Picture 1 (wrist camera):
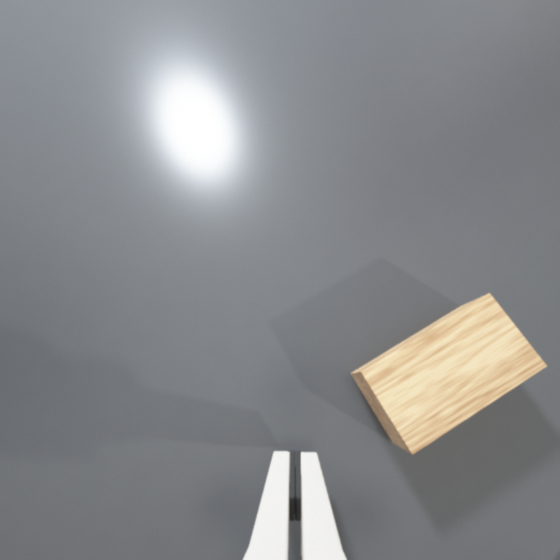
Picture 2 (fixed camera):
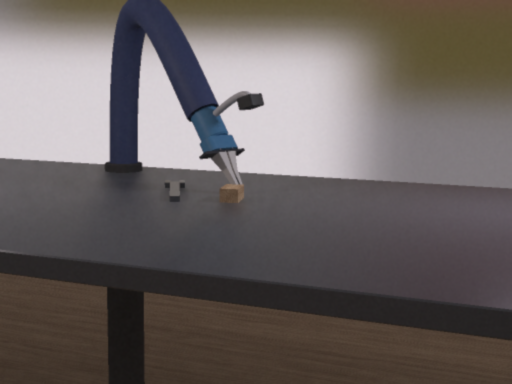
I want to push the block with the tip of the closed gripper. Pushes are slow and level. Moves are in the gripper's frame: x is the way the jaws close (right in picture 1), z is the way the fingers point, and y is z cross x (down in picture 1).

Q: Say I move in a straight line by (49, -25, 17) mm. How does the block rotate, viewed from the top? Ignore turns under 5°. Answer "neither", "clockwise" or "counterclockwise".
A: neither
